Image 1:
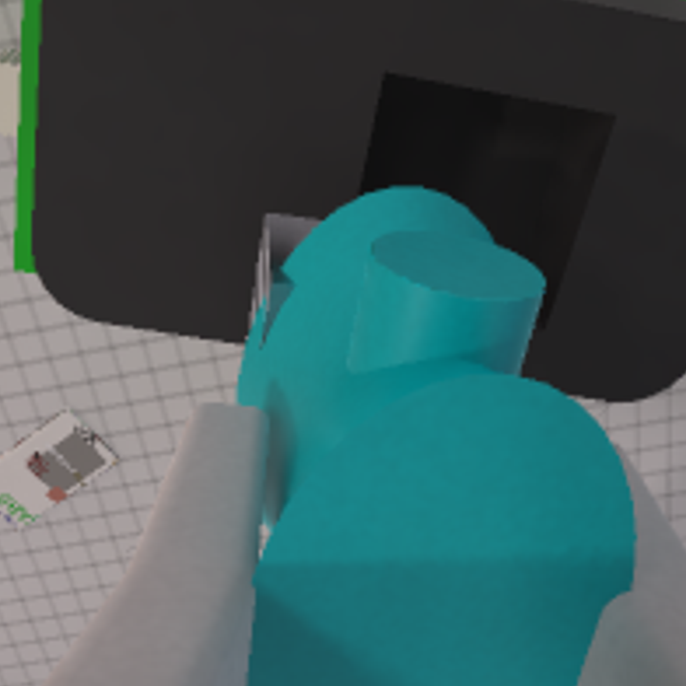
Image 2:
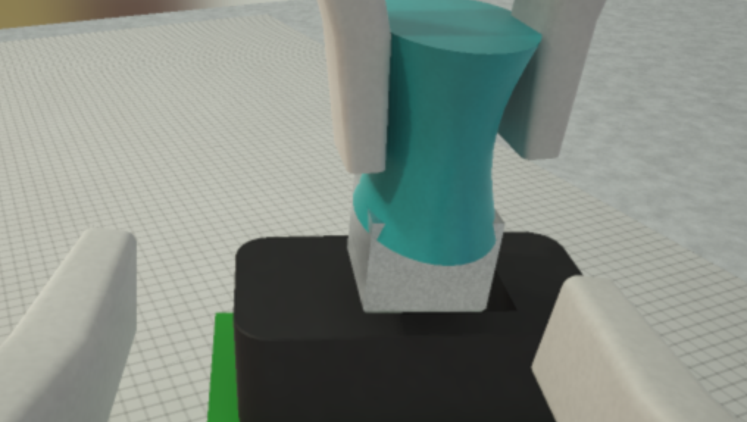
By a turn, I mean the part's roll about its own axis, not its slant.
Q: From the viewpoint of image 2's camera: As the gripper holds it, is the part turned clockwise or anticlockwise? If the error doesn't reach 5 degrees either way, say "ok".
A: ok

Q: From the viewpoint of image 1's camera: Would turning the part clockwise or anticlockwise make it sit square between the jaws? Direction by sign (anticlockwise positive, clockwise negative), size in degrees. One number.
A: 3
